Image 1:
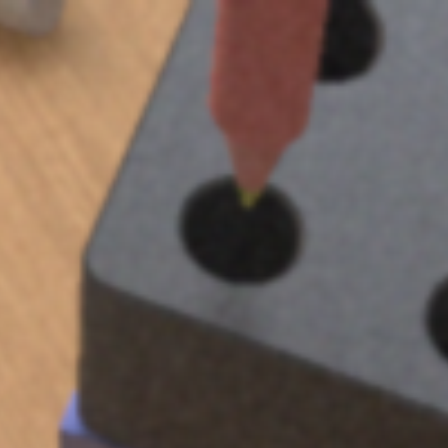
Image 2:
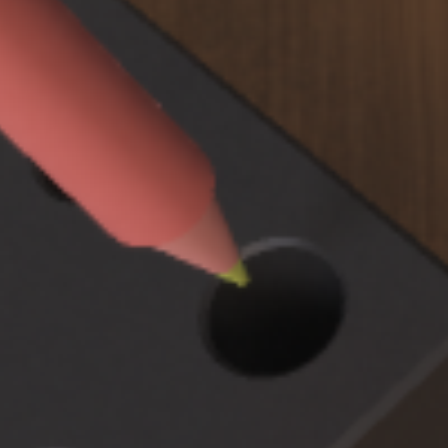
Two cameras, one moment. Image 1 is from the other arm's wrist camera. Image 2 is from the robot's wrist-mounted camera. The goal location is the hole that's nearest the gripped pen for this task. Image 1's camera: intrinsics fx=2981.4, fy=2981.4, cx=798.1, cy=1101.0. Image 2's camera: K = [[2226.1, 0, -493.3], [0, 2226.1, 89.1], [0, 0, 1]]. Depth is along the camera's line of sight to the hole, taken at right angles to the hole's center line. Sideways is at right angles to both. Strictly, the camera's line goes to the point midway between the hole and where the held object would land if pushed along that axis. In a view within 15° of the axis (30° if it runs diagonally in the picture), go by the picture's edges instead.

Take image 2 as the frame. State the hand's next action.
It's lined up and straight, so push it straight in.
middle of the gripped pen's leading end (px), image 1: [248, 202]
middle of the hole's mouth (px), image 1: [242, 230]
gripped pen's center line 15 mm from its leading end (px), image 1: [259, 110]
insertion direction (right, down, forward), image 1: [-0.24, 0.29, 0.93]
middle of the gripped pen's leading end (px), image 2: [242, 279]
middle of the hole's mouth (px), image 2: [271, 306]
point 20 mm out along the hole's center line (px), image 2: [162, 198]
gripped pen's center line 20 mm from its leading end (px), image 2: [130, 166]
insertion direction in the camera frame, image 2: [0.63, 0.47, 0.62]
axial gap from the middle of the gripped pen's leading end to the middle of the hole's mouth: 0.0051 m
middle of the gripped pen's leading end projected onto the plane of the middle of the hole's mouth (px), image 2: [269, 305]
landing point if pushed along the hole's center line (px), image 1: [244, 231]
